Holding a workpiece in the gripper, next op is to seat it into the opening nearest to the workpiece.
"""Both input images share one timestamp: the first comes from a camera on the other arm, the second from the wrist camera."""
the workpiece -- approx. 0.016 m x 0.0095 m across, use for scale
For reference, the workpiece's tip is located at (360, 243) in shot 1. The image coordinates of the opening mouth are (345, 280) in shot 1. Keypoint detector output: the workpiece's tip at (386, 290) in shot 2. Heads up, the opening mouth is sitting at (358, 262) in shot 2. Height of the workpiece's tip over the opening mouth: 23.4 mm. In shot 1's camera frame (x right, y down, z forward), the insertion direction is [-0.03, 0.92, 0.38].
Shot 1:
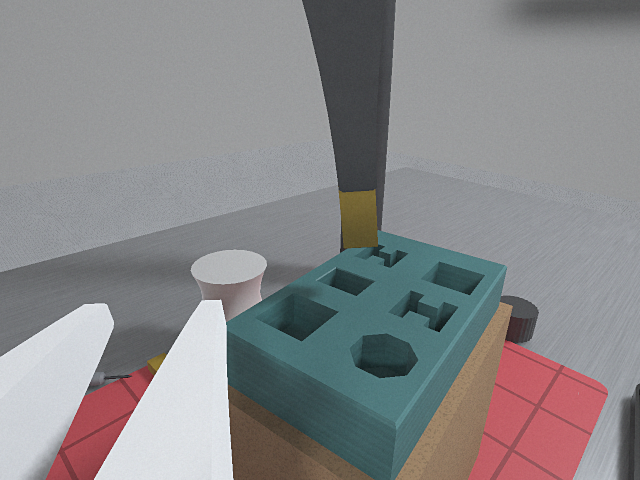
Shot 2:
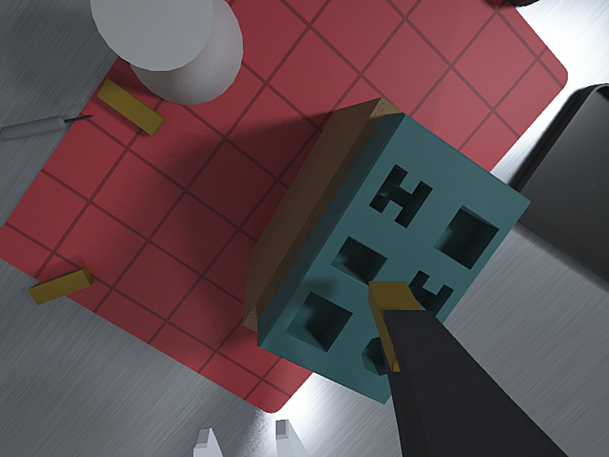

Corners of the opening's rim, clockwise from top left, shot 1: (316, 280), (335, 267), (374, 281), (356, 295)
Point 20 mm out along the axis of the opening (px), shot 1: (347, 244)
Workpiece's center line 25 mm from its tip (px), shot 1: (357, 194)
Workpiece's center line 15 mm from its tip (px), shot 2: (393, 307)
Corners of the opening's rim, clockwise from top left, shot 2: (348, 236), (386, 258), (368, 286), (330, 265)
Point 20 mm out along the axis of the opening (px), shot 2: (370, 277)
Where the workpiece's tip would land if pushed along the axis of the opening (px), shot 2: (370, 270)
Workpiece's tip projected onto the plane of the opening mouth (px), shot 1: (358, 286)
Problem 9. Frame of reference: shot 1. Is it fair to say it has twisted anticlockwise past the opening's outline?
Yes
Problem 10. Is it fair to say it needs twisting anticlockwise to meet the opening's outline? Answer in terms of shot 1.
No
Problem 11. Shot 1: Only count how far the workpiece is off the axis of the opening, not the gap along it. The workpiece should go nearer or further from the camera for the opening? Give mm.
Further, 5.0 mm.
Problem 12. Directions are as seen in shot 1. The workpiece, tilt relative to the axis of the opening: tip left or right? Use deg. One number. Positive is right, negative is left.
7
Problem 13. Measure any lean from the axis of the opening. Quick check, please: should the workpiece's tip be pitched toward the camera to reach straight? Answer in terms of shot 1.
Yes
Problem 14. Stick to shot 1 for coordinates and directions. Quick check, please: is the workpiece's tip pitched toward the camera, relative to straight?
No
